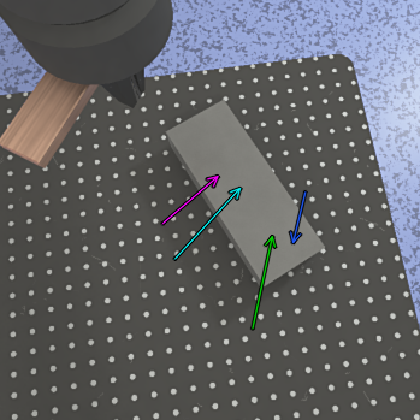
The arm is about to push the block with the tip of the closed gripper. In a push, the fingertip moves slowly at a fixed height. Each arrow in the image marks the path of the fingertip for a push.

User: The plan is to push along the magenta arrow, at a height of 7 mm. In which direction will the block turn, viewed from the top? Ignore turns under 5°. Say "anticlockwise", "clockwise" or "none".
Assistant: clockwise
